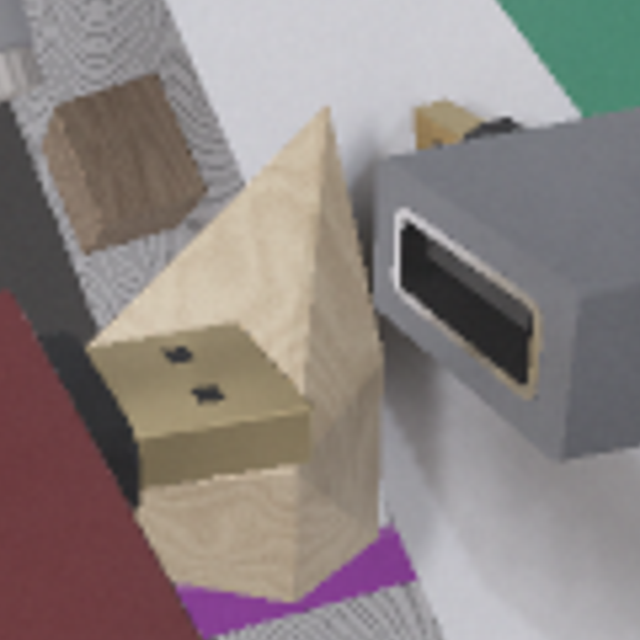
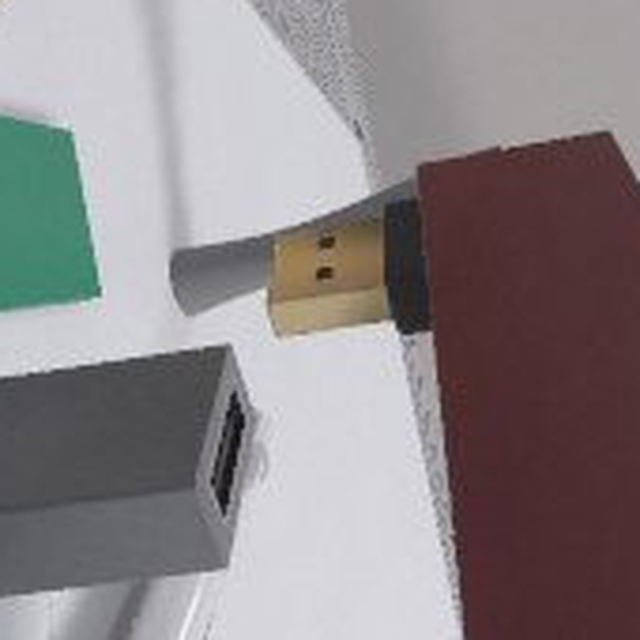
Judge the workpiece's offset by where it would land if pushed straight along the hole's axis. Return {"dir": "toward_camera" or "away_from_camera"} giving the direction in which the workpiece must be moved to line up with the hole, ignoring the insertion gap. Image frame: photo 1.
{"dir": "toward_camera"}
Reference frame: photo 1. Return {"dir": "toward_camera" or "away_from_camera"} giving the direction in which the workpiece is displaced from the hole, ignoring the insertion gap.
{"dir": "away_from_camera"}
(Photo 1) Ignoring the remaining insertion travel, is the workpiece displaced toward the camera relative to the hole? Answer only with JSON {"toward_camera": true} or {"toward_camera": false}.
{"toward_camera": false}
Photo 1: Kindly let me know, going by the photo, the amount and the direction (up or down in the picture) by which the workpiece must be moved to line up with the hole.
Up, 3.4 mm
